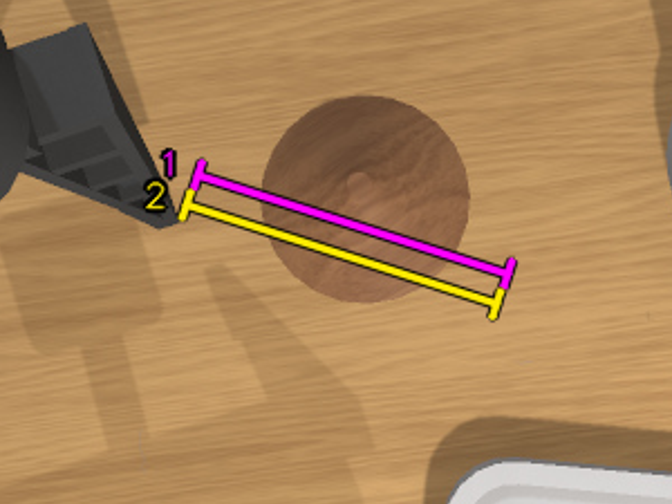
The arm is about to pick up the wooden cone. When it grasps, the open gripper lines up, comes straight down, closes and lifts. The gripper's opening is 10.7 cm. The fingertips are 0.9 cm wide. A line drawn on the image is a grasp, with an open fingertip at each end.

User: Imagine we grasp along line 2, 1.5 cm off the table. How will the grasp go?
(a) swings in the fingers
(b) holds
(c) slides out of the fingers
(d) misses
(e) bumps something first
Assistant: d
